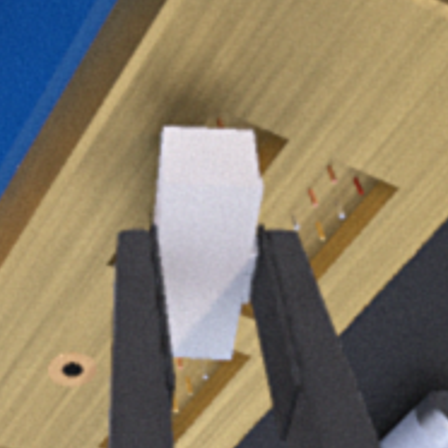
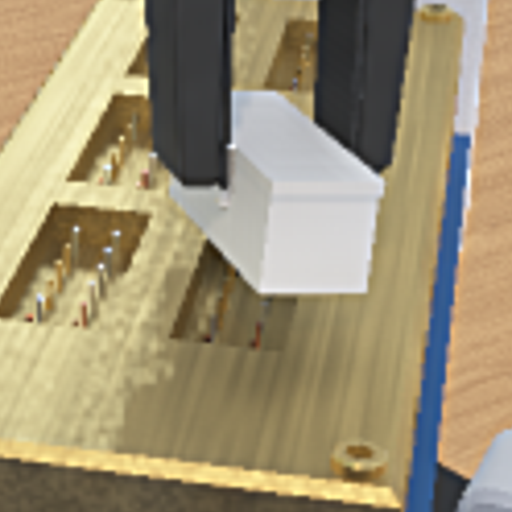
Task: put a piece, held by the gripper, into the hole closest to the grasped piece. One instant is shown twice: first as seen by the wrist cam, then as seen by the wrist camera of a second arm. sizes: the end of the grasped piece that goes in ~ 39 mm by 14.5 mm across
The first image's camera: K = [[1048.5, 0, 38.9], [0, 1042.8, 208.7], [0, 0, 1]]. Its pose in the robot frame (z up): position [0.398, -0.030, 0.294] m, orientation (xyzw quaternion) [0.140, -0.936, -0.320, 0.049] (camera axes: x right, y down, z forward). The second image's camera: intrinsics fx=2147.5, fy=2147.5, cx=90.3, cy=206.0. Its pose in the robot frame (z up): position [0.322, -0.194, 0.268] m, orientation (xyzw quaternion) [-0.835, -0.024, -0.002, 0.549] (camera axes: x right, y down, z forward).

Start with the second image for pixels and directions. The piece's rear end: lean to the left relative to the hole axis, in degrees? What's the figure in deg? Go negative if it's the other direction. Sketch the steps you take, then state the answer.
Leading end at (262, 242)
10 mm back along its center line: (270, 172)
If it were straight, that would be at (266, 174)
The difference has a component of 3.4 px to the right
At about 7.52 px/mm, that's 3.4 / 7.52 = 0.5 mm
Its rear end leans asin(0.5 / 10) = 3° that way, so its leading end points to the left
Final answer: -3
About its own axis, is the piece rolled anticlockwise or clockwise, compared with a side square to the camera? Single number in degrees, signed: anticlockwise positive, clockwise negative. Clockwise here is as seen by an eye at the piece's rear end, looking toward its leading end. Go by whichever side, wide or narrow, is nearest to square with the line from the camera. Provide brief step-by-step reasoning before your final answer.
Across its leading end, its midline runs from (211, 243) to (312, 242)
Square to the camera, that would run from (208, 236) to (315, 249)
So it's rolled about 21° anticlockwise
Final answer: 21
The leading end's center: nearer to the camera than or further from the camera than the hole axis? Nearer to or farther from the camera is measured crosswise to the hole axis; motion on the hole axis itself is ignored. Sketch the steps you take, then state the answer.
The second image: leading end at (262, 242), hole at (246, 281)
The first image: leading end at (196, 215), hole at (193, 205)
Let g be the gap along the axis, d the offset away from the second image's camera, and s the offset to the right in the second image
s ≈ 1.8 mm
In the second image it looks 5.4 mm out along the axis: 0.9 g + 0.43 d = 5.4
In the first image it looks 0.1 mm across the axis (right is positive): -0.56 d - 0.83 s = 0.1
Solving: g = 7.4 mm, d = -2.8 mm
Final answer: Nearer
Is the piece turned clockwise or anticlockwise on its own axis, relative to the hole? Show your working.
Across its leading end, its midline runs from (211, 243) to (312, 242)
Matched to the hole, that would run from (209, 235) to (315, 250)
So it's rolled about 26° anticlockwise
Final answer: Anticlockwise
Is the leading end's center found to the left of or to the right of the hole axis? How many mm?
1.8 mm right
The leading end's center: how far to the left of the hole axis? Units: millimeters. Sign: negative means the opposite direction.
-1.8
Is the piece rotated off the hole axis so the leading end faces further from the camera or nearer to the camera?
Nearer
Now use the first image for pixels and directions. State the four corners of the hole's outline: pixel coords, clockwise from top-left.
(216, 107), (289, 139), (174, 290), (106, 264)
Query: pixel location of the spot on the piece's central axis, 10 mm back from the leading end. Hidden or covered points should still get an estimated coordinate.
(198, 255)
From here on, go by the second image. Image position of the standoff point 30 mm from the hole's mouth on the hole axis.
(259, 76)
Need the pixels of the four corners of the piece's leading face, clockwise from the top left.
(169, 196), (265, 196), (365, 294), (259, 296)
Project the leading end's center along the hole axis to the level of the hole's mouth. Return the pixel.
(259, 291)
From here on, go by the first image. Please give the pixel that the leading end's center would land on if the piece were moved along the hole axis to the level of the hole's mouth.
(191, 190)
